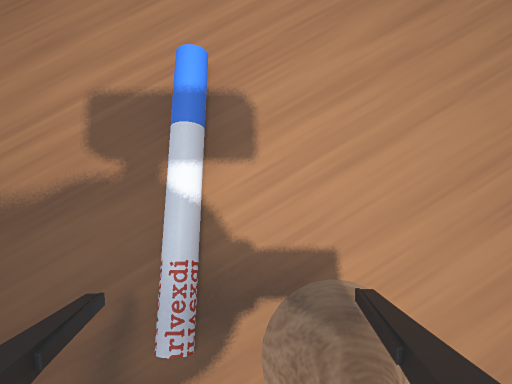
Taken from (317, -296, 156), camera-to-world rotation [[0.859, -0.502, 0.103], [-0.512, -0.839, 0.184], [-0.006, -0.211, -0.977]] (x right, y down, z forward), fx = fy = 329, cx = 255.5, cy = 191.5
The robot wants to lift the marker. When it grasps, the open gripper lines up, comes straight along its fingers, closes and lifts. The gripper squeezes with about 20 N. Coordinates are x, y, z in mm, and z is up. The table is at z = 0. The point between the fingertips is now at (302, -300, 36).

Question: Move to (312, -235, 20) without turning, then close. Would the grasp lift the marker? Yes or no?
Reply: No

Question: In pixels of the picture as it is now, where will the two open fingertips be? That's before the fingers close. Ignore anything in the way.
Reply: (78, 147) and (276, 144)
